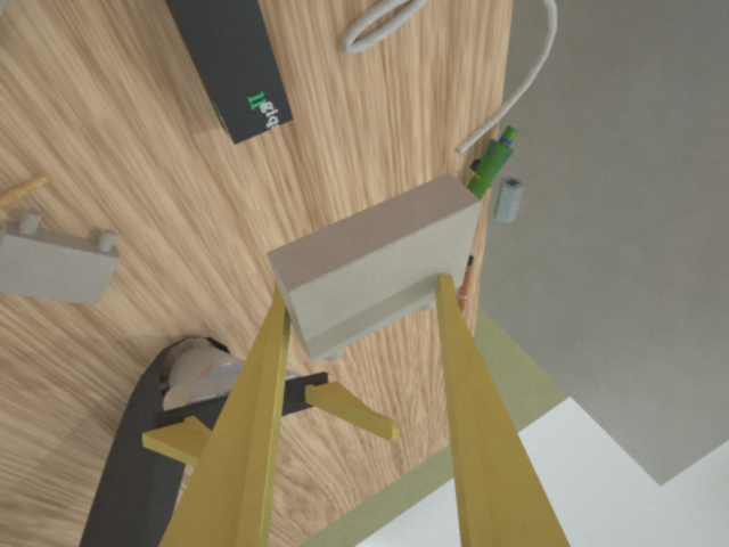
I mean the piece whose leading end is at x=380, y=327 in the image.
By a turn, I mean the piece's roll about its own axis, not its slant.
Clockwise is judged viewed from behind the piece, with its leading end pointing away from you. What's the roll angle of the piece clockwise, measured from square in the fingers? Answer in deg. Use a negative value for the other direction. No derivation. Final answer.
-30

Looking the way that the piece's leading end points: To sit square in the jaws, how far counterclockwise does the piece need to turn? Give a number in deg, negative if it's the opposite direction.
-30
